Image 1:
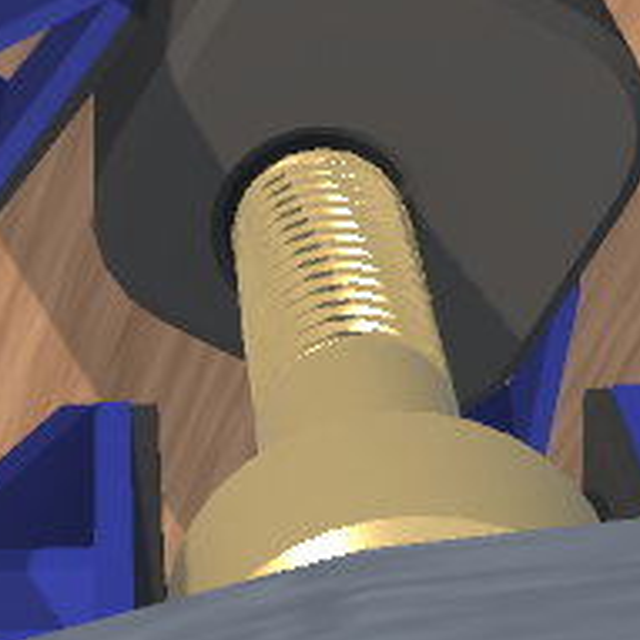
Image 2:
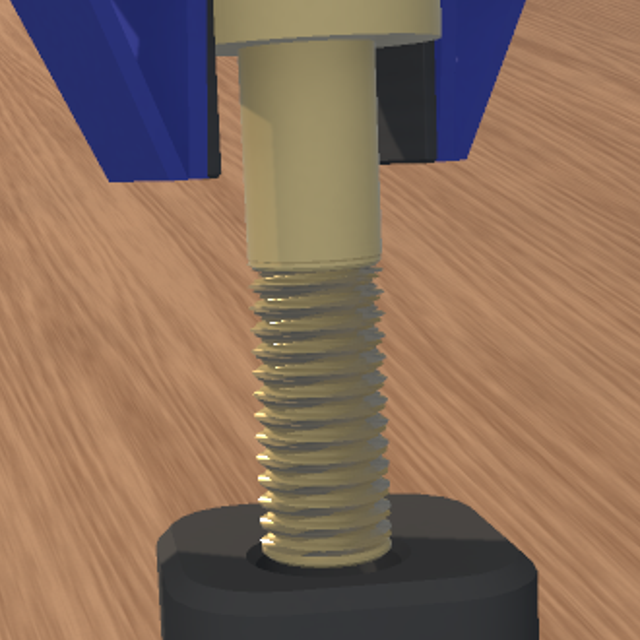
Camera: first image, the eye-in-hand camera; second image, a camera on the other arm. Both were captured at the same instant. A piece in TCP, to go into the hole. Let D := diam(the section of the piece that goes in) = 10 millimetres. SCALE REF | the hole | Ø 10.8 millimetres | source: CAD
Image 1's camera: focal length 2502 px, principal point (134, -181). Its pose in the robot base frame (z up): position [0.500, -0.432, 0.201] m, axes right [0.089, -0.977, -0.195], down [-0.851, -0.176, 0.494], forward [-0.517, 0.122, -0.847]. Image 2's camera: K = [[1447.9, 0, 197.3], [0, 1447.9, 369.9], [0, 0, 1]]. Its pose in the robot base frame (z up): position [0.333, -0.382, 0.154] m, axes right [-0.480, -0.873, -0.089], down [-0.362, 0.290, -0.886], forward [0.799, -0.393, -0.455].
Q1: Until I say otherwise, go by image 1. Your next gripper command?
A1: It's lined up and straight, so slide it straight in.
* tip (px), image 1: (320, 227)
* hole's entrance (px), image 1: (320, 228)
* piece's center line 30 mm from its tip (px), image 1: (375, 523)
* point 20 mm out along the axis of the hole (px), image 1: (354, 409)
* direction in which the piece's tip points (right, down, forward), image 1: [-0.01, -0.28, 0.96]
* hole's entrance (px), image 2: (328, 552)
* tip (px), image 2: (326, 549)
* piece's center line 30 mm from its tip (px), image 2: (309, 143)
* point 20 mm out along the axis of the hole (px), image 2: (317, 285)
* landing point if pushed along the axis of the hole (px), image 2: (326, 551)
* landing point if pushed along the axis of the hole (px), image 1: (320, 226)
